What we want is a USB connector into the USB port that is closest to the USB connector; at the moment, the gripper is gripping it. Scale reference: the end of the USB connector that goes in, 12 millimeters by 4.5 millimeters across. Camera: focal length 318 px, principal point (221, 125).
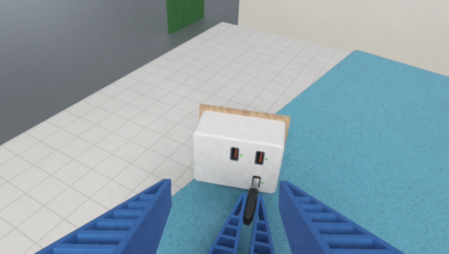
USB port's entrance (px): (256, 181)
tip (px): (255, 182)
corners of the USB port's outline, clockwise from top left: (253, 176), (259, 177), (258, 187), (252, 186)
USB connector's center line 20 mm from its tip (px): (251, 200)
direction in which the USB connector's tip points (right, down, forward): [0.25, -0.59, 0.77]
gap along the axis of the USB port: 2 mm
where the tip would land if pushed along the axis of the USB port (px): (256, 181)

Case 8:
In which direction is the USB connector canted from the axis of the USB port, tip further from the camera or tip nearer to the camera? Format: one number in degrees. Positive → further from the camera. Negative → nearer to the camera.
-1

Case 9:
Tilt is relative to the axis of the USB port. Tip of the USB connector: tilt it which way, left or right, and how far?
3° to the left

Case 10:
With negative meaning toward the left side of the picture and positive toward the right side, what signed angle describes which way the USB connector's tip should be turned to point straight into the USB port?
-3°
